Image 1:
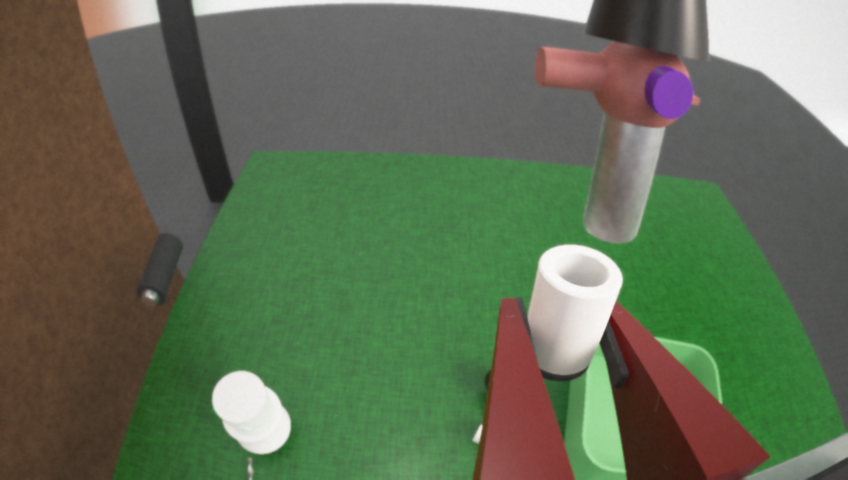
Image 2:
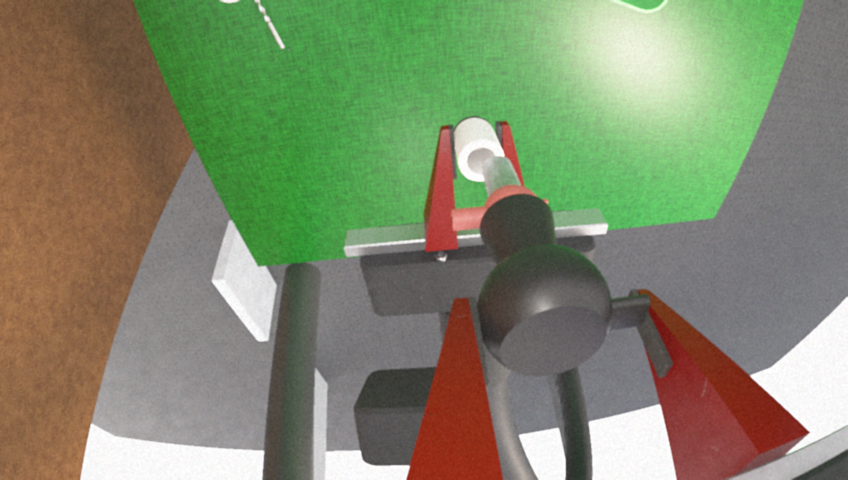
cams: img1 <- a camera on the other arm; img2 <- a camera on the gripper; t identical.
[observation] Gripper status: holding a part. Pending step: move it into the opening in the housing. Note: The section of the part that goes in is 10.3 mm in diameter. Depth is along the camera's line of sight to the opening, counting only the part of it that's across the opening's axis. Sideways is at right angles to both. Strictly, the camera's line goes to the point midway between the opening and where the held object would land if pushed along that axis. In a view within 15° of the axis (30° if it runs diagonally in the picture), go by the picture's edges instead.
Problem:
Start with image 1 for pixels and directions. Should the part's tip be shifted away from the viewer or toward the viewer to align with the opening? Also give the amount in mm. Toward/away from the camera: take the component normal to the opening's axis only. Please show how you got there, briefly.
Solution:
Image 1: tip at (609, 228), opening at (581, 268)
Image 2: tip at (496, 168), opening at (481, 161)
Let g be the gap along the axis, d the offset away from image 1's camera, and s the offset to the right in image 1
s ≈ 3.0 mm
In image 1 it looks 8.3 mm out along the axis: 0.83 g + 0.56 d - 0.01 s = 8.3
In image 2 it looks 3.8 mm out along the axis: 0.47 g - 0.66 d + 0.59 s = 3.8
Solving: g = 8.2 mm, d = 2.7 mm
Answer: 2.7 mm toward

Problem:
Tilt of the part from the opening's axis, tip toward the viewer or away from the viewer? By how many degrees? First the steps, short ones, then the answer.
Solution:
Tip at (609, 228)
30 mm back along its center line: (644, 59)
If it were straight, that would be at (644, 59)
The difference has a component of 0.0 px away from the viewer
At about 0.58 px/mm, that's 0.0 / 0.58 = 0.0 mm
Its rear end leans asin(0.0 / 30) = 0° that way
Answer: 0°
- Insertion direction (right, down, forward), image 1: [-0.01, 0.84, 0.55]
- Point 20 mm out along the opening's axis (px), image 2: (490, 190)
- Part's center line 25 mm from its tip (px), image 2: (511, 210)
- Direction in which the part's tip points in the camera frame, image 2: [-0.02, -0.61, 0.80]
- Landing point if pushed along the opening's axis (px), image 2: (492, 157)
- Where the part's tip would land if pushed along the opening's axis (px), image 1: (598, 265)

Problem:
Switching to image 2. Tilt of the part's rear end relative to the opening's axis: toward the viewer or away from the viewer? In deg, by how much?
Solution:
0°
